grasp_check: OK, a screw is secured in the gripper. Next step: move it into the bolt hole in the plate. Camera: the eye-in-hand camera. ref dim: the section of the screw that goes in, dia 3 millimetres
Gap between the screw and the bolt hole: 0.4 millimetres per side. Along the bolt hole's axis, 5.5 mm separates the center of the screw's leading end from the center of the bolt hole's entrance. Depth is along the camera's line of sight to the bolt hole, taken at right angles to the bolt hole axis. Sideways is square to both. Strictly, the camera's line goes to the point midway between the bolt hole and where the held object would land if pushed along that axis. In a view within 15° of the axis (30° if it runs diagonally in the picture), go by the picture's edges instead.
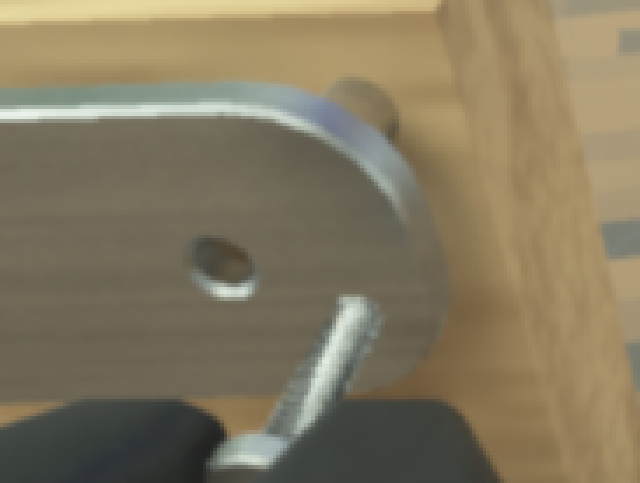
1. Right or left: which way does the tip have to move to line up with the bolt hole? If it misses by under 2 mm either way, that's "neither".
Left
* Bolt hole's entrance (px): [220, 267]
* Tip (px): [359, 315]
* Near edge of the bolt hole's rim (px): [231, 249]
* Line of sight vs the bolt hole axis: 42 degrees
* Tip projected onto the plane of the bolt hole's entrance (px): [386, 265]
